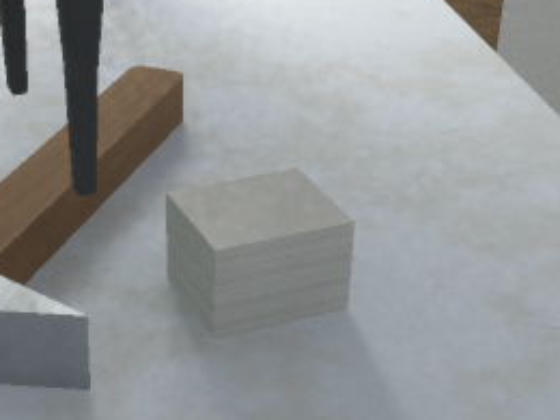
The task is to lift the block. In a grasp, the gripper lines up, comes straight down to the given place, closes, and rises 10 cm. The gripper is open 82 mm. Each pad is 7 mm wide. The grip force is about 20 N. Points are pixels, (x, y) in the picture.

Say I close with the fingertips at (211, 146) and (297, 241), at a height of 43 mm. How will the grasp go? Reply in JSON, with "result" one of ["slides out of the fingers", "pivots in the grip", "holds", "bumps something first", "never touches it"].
{"result": "never touches it"}
